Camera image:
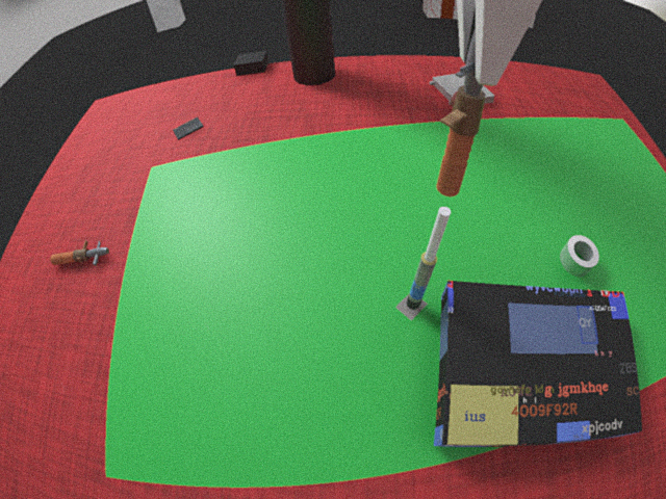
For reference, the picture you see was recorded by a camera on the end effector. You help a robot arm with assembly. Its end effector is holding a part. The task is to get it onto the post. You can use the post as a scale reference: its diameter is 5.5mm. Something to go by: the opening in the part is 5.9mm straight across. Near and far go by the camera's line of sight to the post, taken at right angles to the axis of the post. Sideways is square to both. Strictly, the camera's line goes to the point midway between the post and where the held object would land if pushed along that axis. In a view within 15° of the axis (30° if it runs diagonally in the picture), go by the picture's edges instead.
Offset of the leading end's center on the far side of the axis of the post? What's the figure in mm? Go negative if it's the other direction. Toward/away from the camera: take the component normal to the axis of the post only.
0.6
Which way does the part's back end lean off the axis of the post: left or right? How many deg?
Left, 1°
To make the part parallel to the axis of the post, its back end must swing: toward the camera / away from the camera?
Away
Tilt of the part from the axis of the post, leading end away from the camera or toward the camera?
Away
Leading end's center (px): (447, 188)
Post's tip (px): (444, 211)
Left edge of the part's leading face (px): (436, 185)
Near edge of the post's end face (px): (443, 215)
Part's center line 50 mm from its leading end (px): (473, 86)
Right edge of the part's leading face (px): (459, 192)
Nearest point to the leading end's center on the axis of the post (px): (451, 190)
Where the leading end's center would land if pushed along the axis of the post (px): (441, 209)
